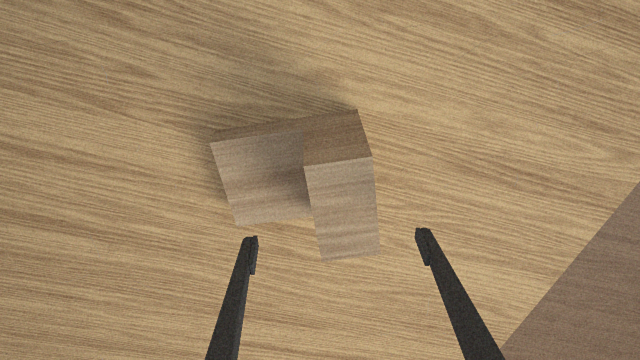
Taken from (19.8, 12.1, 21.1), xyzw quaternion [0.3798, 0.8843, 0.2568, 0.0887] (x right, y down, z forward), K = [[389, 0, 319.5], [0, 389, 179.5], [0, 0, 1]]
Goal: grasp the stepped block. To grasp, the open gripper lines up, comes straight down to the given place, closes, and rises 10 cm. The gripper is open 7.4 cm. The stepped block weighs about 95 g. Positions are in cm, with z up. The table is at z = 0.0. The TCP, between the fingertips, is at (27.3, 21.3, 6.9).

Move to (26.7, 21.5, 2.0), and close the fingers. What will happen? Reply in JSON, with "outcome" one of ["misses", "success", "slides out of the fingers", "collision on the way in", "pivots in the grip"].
{"outcome": "success"}
